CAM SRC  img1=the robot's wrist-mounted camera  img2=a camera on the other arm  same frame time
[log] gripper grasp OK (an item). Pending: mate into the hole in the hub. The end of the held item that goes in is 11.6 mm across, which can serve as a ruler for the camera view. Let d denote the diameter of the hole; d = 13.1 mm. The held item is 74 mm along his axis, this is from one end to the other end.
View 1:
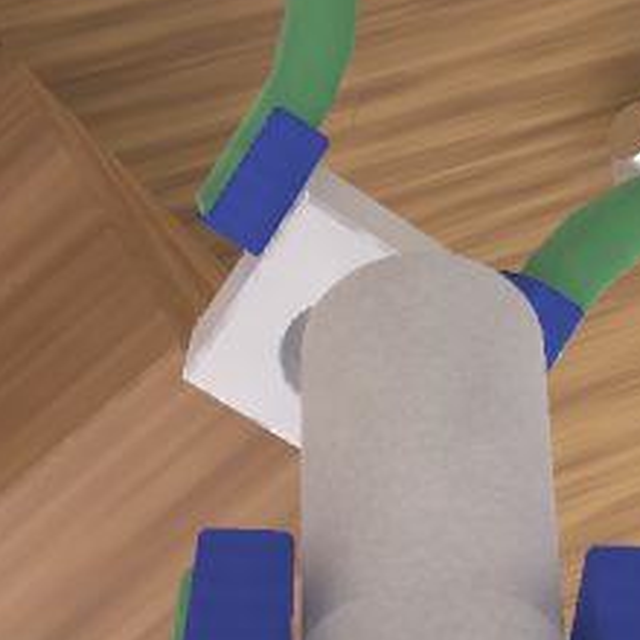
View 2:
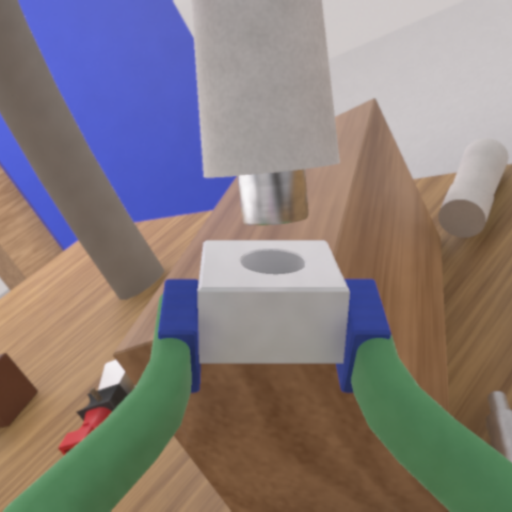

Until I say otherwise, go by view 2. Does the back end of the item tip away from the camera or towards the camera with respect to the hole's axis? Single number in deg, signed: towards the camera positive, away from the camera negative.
-11

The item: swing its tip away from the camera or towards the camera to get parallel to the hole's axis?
Away

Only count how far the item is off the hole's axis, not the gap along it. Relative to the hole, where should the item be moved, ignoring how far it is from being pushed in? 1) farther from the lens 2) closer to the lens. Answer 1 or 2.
1

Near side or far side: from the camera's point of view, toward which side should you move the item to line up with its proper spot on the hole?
Far side

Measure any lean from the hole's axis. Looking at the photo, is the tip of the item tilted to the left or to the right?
To the right.

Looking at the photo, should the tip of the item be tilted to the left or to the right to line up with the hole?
To the left.
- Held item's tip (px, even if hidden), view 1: (420, 307)
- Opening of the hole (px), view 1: (339, 355)
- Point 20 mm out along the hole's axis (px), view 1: (340, 429)
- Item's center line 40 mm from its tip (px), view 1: (429, 578)
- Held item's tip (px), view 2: (275, 220)
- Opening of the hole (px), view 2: (273, 260)
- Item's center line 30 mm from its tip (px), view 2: (259, 40)
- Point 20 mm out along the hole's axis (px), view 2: (276, 164)
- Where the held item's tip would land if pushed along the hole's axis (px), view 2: (273, 288)
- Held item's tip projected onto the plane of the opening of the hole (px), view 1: (414, 266)
